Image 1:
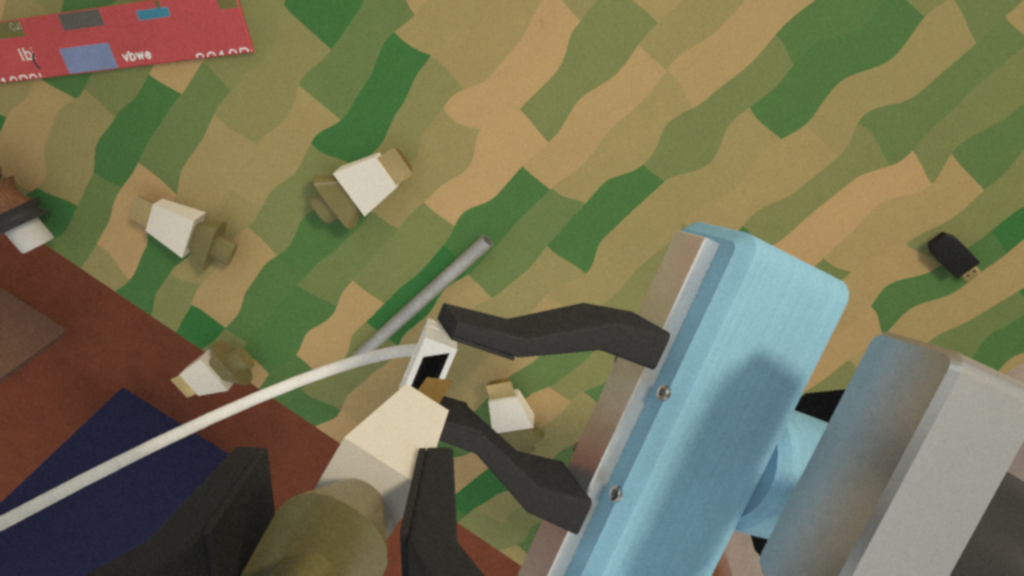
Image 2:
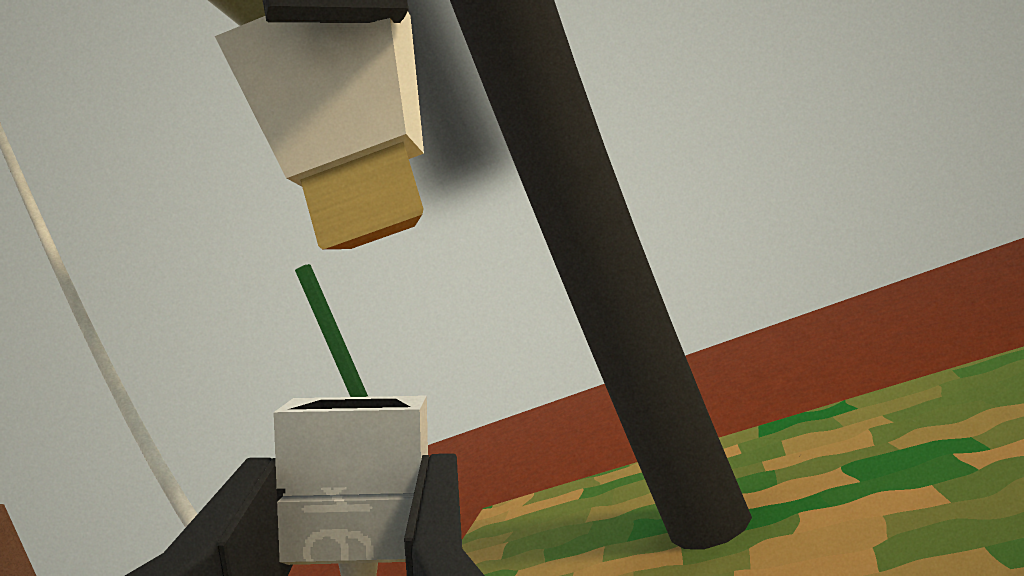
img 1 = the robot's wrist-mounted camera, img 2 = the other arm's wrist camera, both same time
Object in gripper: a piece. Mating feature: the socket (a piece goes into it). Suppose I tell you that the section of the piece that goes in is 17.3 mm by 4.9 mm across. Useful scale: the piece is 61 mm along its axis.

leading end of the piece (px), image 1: x=425, y=402
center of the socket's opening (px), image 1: x=424, y=382
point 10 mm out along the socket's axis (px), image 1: x=423, y=395
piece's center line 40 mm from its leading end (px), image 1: x=333, y=539
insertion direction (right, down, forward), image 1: [-0.11, -0.16, 0.98]
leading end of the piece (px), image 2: x=377, y=235
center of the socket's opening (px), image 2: x=353, y=403
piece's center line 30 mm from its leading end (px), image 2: x=328, y=62
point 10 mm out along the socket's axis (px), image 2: x=351, y=340
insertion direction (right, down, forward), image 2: [0.01, 1.00, 0.06]
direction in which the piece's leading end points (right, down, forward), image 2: [0.30, 0.94, -0.14]
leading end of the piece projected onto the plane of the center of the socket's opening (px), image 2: x=382, y=401
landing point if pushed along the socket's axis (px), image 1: x=428, y=366
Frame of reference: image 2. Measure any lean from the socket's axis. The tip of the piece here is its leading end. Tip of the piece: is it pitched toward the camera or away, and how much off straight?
Toward, 16°
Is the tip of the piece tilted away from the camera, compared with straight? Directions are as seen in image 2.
No
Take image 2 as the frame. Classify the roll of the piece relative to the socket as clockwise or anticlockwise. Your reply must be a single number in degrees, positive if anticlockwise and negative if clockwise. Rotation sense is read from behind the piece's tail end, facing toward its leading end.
-8
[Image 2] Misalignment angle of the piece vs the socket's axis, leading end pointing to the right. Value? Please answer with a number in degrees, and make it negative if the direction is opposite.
13
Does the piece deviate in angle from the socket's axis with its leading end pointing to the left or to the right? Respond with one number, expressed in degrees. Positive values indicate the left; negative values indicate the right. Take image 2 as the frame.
-13
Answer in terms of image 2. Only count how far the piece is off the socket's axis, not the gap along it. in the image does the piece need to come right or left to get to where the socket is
left
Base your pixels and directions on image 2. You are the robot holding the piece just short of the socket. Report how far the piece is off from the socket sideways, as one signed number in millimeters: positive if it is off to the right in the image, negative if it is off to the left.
+4.4 mm
